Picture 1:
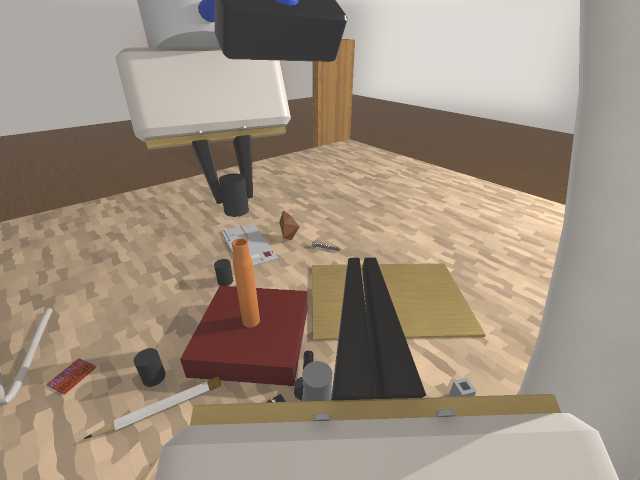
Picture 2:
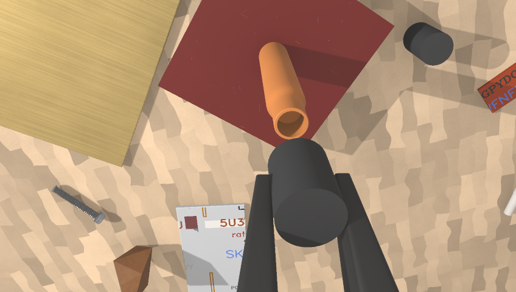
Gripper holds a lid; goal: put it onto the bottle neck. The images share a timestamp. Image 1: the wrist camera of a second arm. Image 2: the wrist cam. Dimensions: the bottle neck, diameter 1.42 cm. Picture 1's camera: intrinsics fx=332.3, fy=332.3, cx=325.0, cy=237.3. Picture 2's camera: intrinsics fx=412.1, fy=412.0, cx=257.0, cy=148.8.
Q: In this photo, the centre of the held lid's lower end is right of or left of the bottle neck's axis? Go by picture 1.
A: Right
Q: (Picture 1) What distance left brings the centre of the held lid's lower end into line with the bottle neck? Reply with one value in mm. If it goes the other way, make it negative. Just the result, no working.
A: +1.2
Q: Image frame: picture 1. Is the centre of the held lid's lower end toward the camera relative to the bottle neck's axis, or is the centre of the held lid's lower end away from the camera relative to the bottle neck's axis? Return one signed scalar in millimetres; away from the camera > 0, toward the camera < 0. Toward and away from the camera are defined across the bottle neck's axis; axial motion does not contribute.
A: +0.9
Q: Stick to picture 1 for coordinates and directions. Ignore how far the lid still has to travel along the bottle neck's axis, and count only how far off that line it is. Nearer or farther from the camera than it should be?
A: farther
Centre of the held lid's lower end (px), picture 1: [236, 211]
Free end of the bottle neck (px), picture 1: [239, 242]
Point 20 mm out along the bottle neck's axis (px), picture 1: [236, 222]
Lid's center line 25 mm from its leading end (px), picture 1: [232, 183]
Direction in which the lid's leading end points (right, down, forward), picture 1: [-0.01, 0.85, 0.53]
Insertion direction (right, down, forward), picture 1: [-0.01, 0.85, 0.53]
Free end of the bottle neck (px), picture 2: [291, 124]
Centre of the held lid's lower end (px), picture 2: [297, 164]
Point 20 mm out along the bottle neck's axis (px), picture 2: [297, 147]
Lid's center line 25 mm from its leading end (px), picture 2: [308, 208]
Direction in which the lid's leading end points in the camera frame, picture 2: [-0.04, -0.48, 0.88]
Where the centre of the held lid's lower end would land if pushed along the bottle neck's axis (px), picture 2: [288, 125]
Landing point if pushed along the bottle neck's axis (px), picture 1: [241, 241]
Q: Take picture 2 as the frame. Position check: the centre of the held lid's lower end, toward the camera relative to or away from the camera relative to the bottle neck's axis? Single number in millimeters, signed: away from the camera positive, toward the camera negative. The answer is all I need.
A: +0.3
